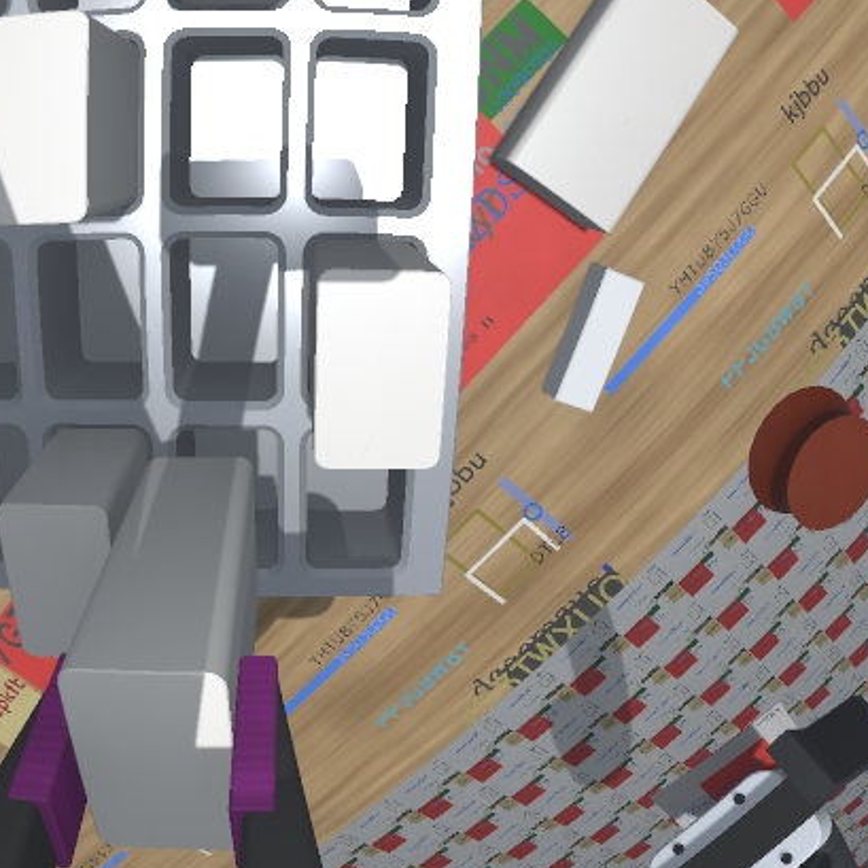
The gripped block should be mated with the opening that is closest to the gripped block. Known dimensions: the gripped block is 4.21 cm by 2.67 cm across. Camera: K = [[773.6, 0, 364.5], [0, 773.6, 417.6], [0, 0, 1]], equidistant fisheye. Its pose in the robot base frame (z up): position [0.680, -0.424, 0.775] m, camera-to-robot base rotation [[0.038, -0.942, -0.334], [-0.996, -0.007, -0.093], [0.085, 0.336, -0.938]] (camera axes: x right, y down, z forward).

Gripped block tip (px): [204, 532]
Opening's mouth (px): [227, 505]
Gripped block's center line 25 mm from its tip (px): [193, 582]
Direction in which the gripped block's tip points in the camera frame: [-0.08, -0.33, 0.94]
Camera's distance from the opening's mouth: 21.6 cm
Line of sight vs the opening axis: 26°
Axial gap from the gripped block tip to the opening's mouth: 17.3 mm
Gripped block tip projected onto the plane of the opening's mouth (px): [210, 503]
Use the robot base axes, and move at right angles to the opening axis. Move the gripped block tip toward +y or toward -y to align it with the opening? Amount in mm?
4.7 mm -y
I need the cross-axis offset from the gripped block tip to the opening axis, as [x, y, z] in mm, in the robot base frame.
[-0.5, -4.7, 0.0]
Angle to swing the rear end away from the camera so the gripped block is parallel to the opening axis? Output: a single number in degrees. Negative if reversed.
0
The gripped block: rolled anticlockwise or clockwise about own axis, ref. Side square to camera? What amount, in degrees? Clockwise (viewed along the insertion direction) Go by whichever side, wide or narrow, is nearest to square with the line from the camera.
15° anticlockwise
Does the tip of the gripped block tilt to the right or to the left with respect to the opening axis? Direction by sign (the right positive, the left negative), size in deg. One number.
0
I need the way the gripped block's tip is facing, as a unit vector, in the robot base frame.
[-0.01, 0.00, -1.00]
